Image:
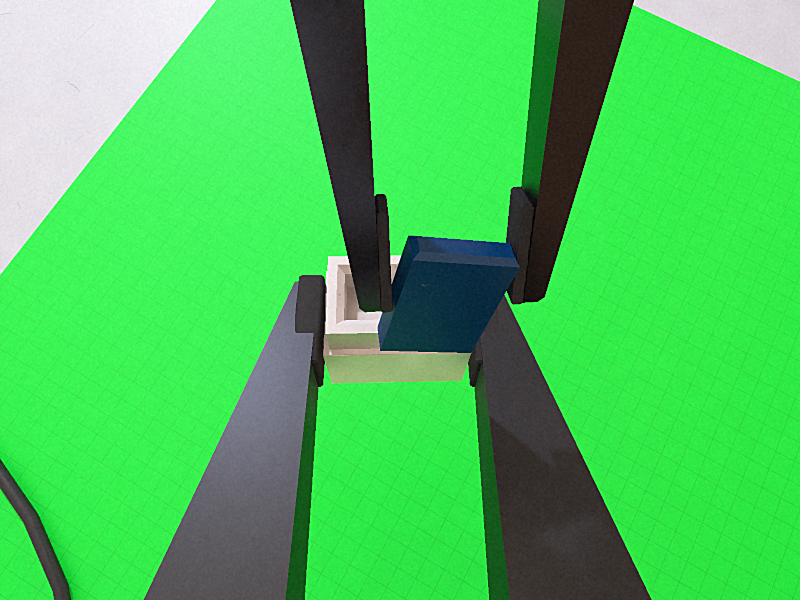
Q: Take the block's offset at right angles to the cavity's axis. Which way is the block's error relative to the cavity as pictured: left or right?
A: Right
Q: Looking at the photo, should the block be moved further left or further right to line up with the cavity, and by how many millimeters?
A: Further left, 6.1 mm
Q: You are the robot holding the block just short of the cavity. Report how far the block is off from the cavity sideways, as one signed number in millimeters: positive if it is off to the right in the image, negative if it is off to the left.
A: +6.1 mm
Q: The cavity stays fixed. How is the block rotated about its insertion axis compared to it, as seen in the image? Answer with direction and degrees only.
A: counterclockwise 4 degrees
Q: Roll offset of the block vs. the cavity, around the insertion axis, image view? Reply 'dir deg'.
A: ccw 4
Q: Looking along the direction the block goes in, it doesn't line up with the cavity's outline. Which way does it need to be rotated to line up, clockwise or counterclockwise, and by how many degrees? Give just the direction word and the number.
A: clockwise 4
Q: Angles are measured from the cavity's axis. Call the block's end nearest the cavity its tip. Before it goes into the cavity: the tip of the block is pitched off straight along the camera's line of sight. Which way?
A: Toward the lens
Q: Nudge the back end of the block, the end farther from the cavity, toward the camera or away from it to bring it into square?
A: Toward the camera
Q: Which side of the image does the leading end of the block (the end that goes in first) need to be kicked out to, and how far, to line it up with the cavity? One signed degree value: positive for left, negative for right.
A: -12°
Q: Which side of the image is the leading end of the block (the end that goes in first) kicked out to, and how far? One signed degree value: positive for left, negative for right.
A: 12°
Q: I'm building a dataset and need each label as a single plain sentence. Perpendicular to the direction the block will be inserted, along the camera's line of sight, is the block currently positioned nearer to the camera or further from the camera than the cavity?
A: It is positioned nearer to the camera.
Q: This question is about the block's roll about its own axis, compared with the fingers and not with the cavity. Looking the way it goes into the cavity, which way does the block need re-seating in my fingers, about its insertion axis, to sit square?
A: Clockwise
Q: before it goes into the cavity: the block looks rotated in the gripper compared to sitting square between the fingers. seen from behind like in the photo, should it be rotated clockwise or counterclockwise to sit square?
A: clockwise
